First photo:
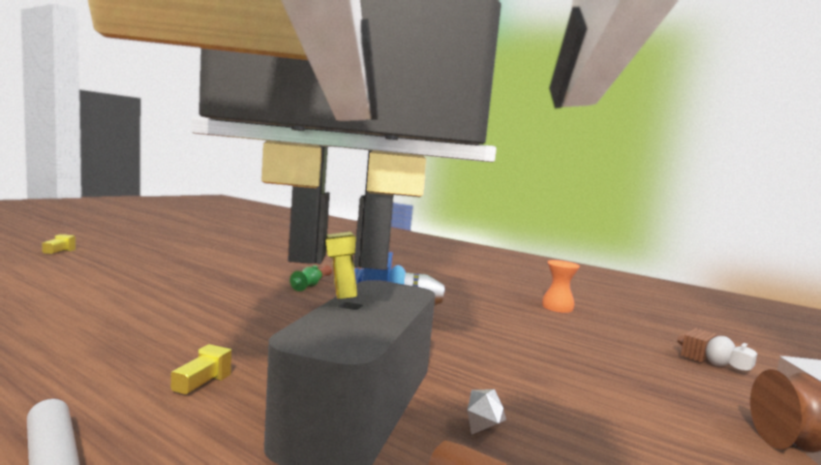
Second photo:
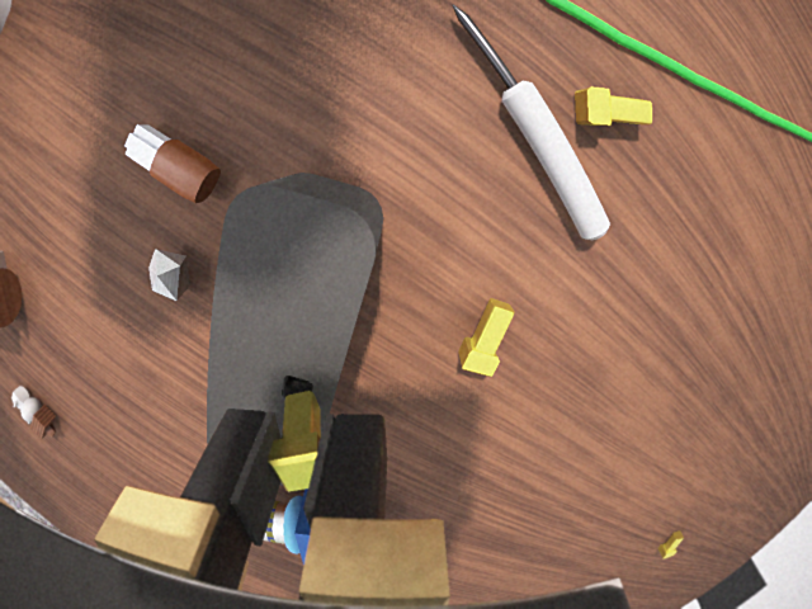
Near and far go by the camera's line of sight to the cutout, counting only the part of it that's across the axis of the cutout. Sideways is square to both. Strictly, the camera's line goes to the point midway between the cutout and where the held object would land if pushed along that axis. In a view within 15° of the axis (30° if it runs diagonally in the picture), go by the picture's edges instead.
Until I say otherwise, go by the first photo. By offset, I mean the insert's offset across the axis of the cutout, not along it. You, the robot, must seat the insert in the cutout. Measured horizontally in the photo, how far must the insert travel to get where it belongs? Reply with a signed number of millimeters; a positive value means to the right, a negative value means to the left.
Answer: +2.1 mm
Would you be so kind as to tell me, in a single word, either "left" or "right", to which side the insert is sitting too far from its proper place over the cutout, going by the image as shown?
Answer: left
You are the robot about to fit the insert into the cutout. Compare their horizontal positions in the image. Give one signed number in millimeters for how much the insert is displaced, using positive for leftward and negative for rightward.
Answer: +2.1 mm
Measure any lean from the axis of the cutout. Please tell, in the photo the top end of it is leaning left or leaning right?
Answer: left
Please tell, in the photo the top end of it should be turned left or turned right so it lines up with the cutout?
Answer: right
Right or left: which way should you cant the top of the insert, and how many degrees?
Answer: Right, 10 degrees
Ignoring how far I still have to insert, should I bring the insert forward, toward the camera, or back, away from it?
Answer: I should bring it forward.
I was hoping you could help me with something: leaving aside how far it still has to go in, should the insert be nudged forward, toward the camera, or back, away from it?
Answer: forward
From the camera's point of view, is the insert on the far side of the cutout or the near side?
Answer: The far side
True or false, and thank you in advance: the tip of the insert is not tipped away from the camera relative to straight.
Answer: True
